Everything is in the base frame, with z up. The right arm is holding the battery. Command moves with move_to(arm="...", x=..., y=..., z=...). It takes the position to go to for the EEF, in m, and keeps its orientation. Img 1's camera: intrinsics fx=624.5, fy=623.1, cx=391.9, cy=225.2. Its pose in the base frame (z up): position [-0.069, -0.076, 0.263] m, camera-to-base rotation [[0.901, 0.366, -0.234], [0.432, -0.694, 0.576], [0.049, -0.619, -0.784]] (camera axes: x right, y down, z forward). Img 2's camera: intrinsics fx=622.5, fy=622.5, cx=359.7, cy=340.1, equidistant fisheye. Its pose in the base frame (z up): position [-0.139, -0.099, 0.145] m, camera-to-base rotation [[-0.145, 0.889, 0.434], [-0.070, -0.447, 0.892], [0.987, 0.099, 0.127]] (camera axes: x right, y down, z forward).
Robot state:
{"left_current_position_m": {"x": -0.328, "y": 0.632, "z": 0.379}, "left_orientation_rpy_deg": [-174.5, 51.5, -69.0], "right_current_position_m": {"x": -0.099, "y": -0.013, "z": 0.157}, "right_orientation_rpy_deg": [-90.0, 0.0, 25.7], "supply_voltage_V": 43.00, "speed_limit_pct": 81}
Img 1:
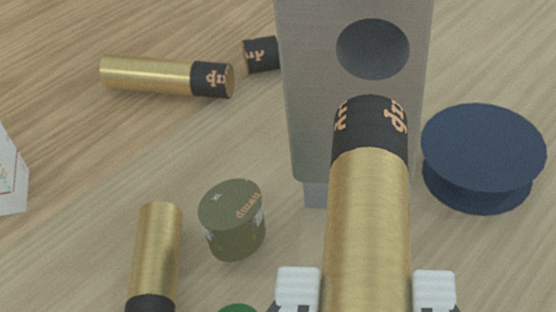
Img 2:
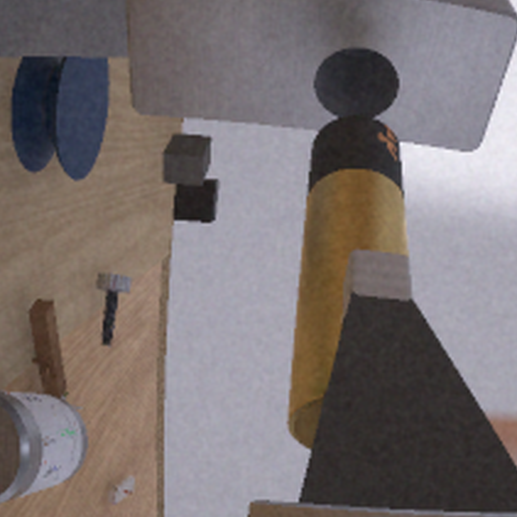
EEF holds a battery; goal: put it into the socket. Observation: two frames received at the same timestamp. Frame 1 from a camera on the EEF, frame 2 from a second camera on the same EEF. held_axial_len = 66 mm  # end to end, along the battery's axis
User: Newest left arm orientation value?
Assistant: [-174.5, 51.5, -69.0]
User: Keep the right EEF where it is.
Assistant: move_to(arm="right", x=-0.099, y=-0.013, z=0.157)
